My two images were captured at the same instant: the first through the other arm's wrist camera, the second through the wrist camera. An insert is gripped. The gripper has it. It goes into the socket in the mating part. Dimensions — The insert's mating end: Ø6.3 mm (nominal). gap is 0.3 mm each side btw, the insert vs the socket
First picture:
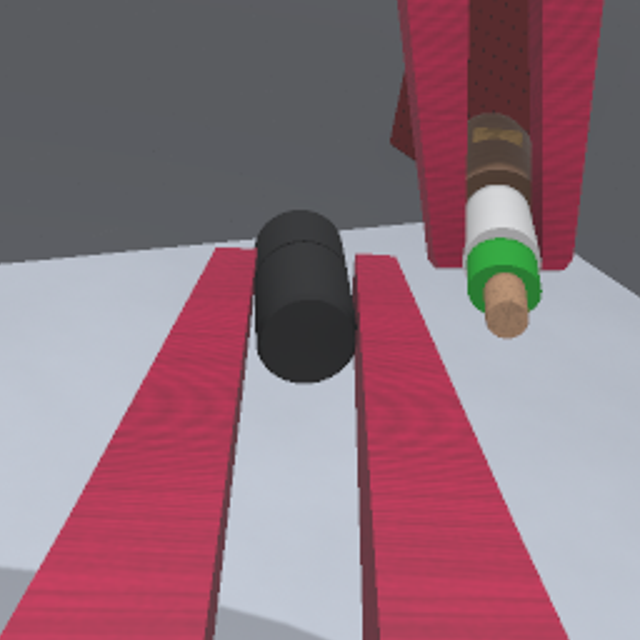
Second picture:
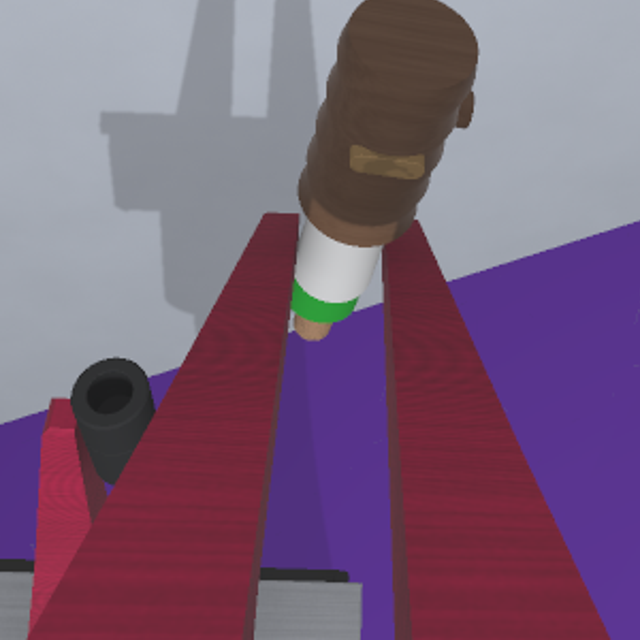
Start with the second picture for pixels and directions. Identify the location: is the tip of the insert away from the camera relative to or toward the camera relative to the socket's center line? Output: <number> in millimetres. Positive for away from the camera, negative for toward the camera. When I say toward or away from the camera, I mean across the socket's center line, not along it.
3.8
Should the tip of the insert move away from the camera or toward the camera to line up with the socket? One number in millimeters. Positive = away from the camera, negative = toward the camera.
-3.8
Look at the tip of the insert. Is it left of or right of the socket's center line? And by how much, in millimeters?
right, 32.4 mm
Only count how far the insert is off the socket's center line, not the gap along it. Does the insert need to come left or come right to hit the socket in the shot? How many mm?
Left, 32.4 mm
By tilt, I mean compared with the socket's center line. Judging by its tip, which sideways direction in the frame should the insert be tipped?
Right
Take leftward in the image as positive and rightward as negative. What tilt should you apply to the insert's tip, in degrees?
-9°
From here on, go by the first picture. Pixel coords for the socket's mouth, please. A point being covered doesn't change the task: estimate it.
(298, 249)
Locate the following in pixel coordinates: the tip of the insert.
(507, 320)
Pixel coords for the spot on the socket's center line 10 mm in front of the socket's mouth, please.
(295, 217)
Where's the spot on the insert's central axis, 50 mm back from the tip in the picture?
(494, 186)
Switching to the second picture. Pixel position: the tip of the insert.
(311, 324)
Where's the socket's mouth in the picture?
(109, 391)
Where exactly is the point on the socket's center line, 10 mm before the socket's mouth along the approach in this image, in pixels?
(100, 362)
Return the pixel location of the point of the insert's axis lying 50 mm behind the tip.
(378, 137)
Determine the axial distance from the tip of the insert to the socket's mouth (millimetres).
2.0 mm
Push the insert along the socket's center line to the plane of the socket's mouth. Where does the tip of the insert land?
(311, 330)
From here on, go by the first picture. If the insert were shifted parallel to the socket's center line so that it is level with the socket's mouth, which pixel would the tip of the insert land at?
(510, 327)
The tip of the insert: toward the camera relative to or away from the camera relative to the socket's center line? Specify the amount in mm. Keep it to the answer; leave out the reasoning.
away, 20.7 mm
